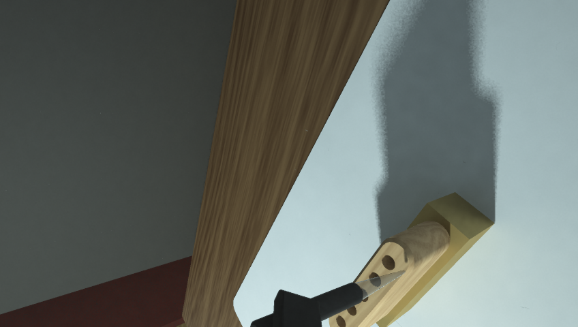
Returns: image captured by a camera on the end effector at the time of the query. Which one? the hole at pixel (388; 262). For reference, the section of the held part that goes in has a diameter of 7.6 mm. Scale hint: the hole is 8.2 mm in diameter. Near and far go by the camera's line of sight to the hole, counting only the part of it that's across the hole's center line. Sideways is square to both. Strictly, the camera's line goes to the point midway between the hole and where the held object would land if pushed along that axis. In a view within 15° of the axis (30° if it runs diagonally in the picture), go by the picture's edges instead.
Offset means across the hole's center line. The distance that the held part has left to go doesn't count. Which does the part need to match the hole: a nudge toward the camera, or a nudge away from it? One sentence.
It needs a nudge away from the camera.
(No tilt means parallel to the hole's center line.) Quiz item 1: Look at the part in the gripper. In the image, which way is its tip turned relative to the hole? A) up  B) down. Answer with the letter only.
B
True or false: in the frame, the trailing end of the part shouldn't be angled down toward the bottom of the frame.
False
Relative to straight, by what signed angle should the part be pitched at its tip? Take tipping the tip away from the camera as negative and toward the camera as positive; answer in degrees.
+5°
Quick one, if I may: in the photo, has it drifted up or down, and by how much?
Down, 8 mm
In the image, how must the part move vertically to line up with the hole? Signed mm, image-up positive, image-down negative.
+8 mm
